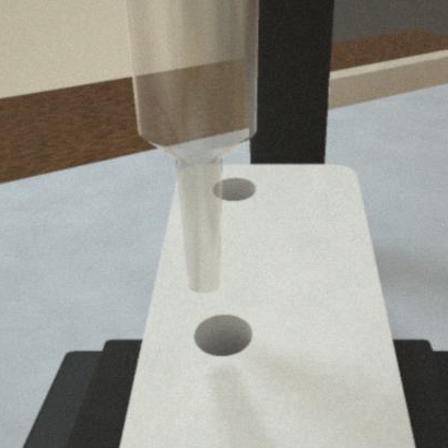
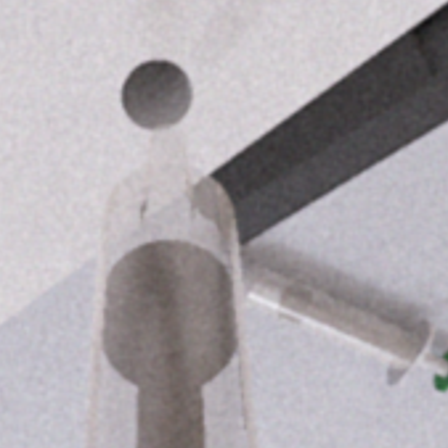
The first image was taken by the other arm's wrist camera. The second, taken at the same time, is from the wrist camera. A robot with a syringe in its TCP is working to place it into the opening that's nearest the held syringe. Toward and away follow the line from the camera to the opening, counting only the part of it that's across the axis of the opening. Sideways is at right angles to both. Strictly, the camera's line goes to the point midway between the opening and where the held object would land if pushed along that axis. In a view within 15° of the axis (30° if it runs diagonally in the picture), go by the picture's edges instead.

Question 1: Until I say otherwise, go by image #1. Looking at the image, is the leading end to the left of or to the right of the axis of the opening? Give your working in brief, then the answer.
Leading end at x=204, y=284, opening at x=223, y=334
Gap along the axis ≈ 7.9 mm
Pushed straight in, it lands at x=208, y=326
Its miss has a component of 14.0 px to the left
Scale that way ≈ 7.19 px/mm
Offset = 14.0 / 7.19 = 1.9 mm
Answer: left
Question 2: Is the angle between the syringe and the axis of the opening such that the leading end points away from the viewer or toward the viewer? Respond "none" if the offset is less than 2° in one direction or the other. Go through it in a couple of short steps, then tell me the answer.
If it were straight, the syringe would be seen about 50° from end-on
It's seen about 57° from end-on
Its back end leans 57 - 50 = 7° away from the viewer, so its leading end points toward the viewer
Answer: toward
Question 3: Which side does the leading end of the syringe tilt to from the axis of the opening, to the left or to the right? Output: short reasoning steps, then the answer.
Leading end at x=204, y=284
30 mm back along its center line: x=193, y=30
If it were straight, that would be at x=179, y=41
The difference has a component of 14.9 px to the right
At about 10.41 px/mm, that's 14.9 / 10.41 = 1.4 mm
Its back end leans asin(1.4 / 30) = 3° that way, so its leading end points to the left
Answer: left
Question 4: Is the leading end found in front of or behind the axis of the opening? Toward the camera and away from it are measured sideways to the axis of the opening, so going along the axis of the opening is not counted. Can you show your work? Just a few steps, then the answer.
Image #1: leading end at x=204, y=284, opening at x=223, y=334
Image #2: leading end at x=167, y=142, opening at x=157, y=95
Let g be the gap along the axis, d the offset away from image #1's camera, and s the offset to the right in image #1
s ≈ -2.0 mm
In image #1 it looks 6.8 mm out along the axis: 0.7 g + 0.71 d + 0.01 s = 6.8
In image #2 it looks -1.0 mm across the axis (right is positive): -0.94 d - 0.35 s = -1.0
Solving: g = 7.9 mm, d = 1.8 mm
Answer: behind
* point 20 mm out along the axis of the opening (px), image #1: x=213, y=212
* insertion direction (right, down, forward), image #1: [0.00, 0.71, 0.70]
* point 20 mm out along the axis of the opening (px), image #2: x=183, y=158
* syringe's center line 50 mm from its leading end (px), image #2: x=170, y=396
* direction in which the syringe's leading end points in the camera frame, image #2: [0.00, -0.59, 0.81]
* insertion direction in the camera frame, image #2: [-0.14, -0.54, 0.83]
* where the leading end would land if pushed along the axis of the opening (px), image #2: x=157, y=118
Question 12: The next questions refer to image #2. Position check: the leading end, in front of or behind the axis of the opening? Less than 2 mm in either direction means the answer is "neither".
behind
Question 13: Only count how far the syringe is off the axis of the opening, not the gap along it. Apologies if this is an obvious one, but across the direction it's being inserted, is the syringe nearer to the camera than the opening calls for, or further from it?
further
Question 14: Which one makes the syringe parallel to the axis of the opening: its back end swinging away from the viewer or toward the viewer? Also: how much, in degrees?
0°
